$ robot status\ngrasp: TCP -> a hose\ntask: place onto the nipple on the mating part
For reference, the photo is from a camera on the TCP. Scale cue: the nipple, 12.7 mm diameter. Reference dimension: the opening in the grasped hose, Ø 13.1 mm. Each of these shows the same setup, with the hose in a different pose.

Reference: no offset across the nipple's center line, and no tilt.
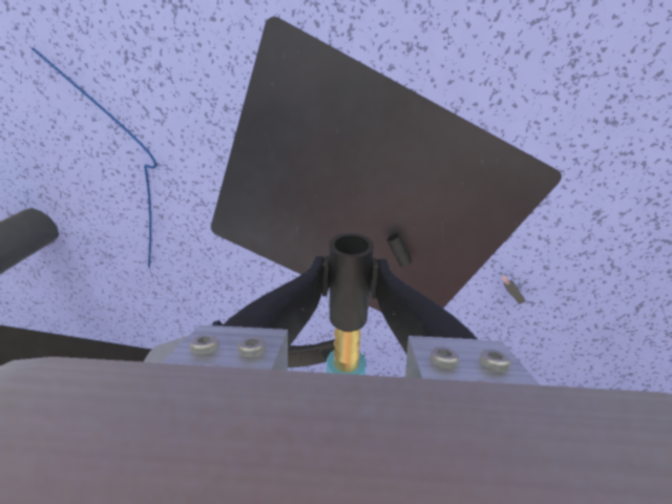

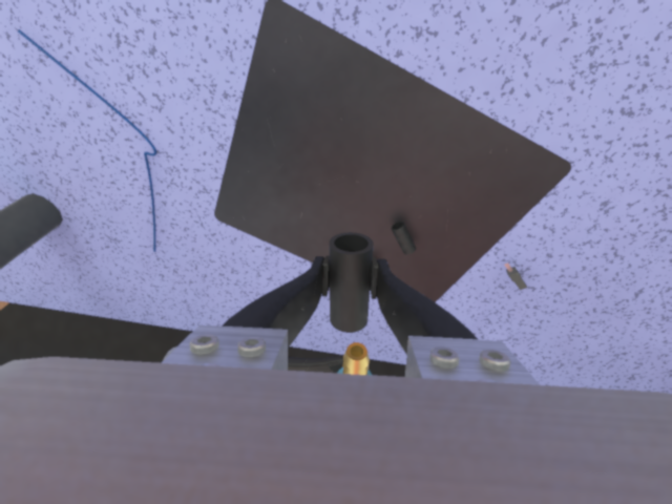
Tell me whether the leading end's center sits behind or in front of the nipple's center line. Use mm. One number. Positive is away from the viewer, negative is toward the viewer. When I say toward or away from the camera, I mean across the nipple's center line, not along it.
+3
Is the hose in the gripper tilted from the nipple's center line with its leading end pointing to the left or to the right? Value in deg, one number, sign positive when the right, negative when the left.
+0.7
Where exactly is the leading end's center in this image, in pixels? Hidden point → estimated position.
[348, 319]
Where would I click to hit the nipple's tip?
[356, 351]
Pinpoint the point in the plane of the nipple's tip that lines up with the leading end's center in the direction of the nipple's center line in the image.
[347, 344]
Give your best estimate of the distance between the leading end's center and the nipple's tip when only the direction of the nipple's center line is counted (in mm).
19 mm

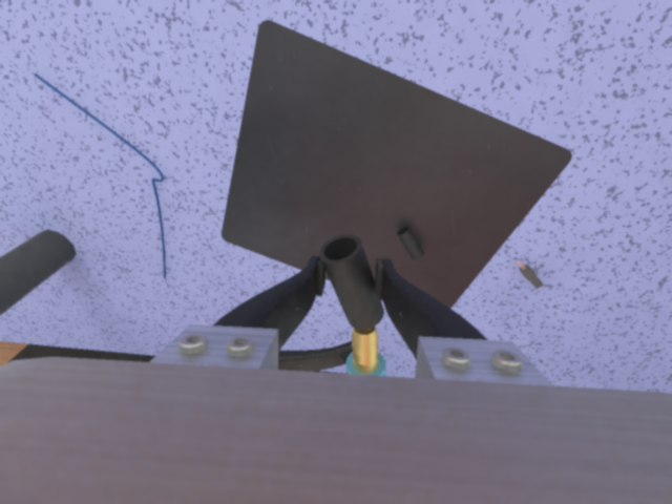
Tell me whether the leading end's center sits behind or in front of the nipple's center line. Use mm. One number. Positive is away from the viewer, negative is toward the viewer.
+2
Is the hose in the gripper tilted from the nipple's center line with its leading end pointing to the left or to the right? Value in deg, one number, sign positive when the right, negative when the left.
+13.1
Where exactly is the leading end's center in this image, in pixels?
[365, 314]
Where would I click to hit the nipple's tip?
[364, 326]
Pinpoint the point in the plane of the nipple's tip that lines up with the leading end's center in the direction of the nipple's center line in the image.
[366, 323]
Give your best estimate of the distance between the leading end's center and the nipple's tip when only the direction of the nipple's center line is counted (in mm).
6 mm
